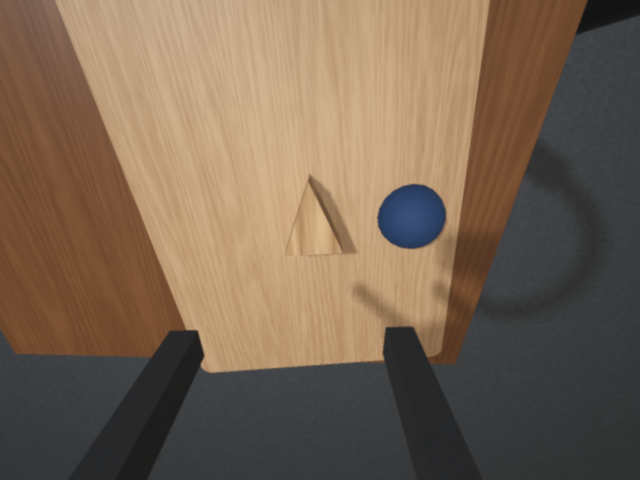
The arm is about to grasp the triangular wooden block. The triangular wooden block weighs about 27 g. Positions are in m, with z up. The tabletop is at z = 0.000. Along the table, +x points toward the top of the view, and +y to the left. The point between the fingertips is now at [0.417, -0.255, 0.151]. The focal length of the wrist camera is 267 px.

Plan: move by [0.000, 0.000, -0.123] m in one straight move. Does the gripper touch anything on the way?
No.

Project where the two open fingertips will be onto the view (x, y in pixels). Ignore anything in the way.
[264, 219] and [347, 218]
